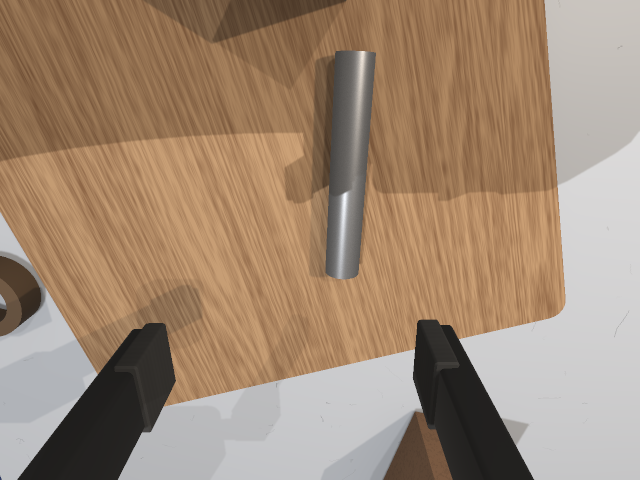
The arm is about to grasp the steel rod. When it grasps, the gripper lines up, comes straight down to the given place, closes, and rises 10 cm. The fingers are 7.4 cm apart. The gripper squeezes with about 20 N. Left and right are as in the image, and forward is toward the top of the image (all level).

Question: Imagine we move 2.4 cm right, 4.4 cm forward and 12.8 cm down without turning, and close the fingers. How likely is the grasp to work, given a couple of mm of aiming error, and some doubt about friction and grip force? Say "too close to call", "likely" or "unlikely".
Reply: likely

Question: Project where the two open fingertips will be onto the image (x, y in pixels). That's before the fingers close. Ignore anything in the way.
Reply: [283, 144] and [415, 142]

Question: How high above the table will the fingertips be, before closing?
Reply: 1.0 cm
